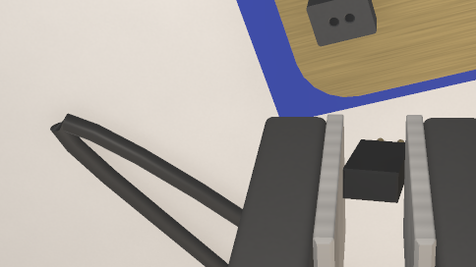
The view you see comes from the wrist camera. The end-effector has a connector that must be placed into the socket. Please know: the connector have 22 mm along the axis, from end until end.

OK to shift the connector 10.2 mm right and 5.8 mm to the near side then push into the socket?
No. That move goes the wrong way. Swing the connector's back end 9° right and 16° to the far side, pivoting on its tip. Twist it 15° counterclockwise, as seen from its back end. Shift the connector 10.2 mm left and 5.8 mm to the near side. Then slide it straight in.

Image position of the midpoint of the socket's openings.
(341, 20)

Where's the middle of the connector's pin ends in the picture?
(390, 142)

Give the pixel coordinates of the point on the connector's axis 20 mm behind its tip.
(372, 181)

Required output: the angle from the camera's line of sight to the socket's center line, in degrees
24°

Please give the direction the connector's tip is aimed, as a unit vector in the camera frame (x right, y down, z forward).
[0.18, -0.15, 0.97]

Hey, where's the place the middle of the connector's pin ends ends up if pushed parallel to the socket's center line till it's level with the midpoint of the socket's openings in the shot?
(387, 46)

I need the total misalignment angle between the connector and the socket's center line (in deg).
19°
